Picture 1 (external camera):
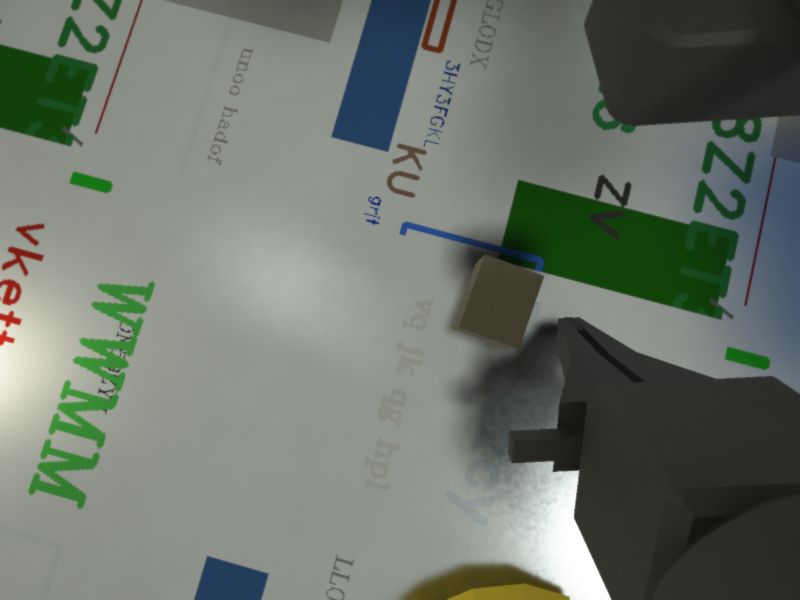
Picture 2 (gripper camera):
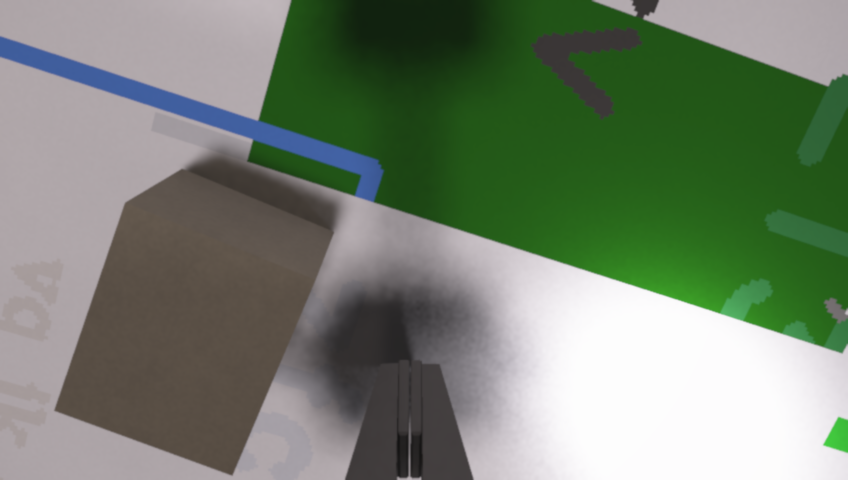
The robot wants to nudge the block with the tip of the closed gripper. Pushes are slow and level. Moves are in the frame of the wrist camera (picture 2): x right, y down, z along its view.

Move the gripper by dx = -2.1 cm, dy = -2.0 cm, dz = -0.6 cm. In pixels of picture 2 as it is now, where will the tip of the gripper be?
(286, 267)

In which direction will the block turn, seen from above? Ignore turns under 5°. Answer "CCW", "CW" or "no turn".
CCW

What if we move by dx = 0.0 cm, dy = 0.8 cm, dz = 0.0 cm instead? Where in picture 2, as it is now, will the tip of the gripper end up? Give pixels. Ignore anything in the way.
(410, 425)
